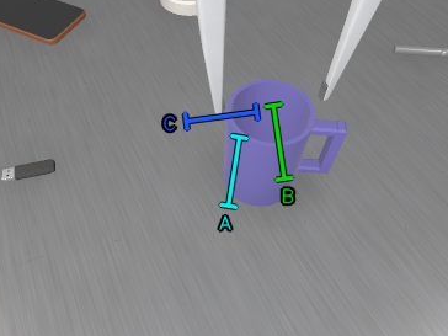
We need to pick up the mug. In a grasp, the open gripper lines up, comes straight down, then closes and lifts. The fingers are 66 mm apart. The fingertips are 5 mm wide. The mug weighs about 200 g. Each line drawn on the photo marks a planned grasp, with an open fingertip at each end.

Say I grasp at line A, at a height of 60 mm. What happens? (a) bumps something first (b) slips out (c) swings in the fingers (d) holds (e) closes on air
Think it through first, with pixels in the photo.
Open fingertips: (228, 205) and (239, 137)
Way in: clear.
The fingers overlap it by 35 mm from their tips.
Width at the pads: 5 mm
Once gripped, the pads press on it head-on.
Weight: about 200 g
Center of mass: (270, 150), 37 mm horizontally from the middle of where it's gripped
The pads can hold that.
Answer: d
